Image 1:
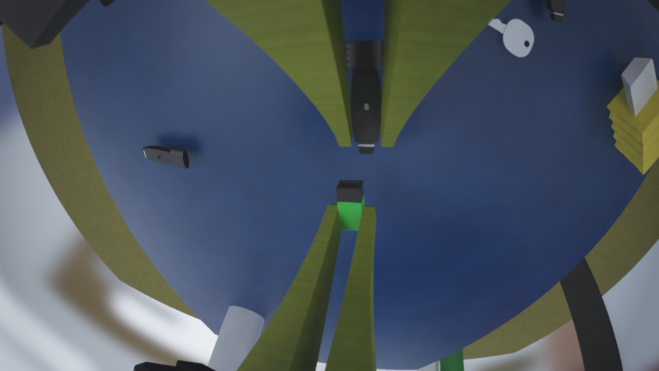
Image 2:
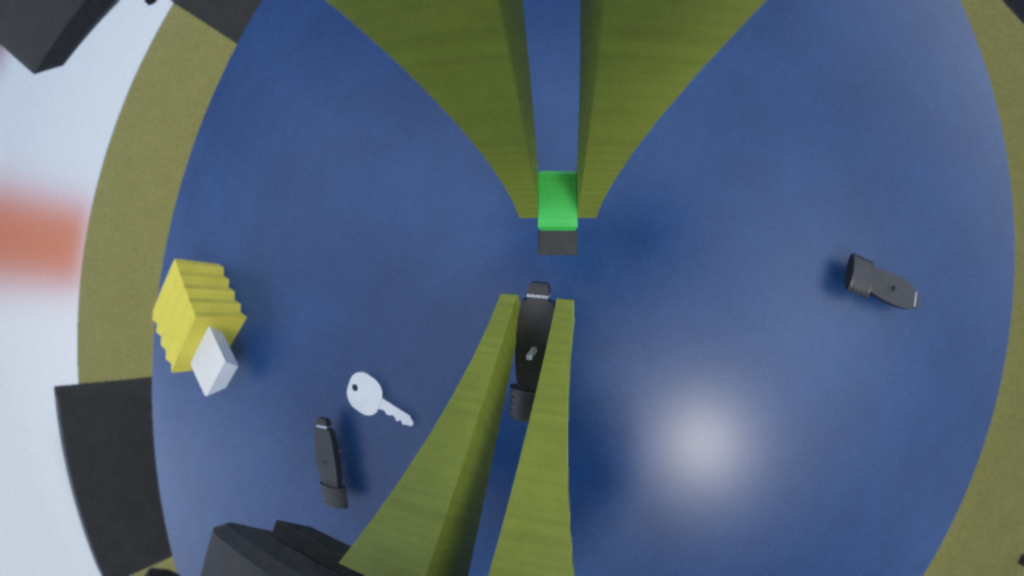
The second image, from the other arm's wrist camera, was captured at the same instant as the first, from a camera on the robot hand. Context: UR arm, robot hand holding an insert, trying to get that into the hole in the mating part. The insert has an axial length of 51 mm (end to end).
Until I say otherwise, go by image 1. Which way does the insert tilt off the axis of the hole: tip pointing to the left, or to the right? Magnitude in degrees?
left, 4°
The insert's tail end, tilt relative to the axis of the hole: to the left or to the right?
right
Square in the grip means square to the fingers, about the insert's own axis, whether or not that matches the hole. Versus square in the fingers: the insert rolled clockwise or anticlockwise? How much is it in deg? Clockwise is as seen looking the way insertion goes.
Can't tell exactly from this view: somewhere between 17° clockwise and 12° anticlockwise. A closer look or another angle would help.
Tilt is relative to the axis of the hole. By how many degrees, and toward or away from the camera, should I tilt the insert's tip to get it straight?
5 degrees, away from the camera.
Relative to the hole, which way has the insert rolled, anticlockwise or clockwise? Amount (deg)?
Can't tell exactly from this view: probably between 5° clockwise and 25° anticlockwise. A closer look or another angle would help.
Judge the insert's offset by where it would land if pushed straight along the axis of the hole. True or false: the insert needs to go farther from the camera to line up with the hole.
False
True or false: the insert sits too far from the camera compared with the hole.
True
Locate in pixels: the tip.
(366, 153)
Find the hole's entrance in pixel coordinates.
(349, 184)
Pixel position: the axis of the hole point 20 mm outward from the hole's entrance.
(345, 141)
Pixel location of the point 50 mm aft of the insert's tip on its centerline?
(364, 43)
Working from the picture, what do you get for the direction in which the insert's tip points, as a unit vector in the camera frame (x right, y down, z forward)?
[0.05, 0.91, 0.42]
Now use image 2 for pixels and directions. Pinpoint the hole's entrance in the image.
(557, 254)
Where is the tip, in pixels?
(539, 282)
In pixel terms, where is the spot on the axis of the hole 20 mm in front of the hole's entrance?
(557, 323)
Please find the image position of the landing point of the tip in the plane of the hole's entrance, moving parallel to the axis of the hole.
(539, 255)
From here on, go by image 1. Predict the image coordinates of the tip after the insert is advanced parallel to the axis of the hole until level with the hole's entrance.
(367, 170)
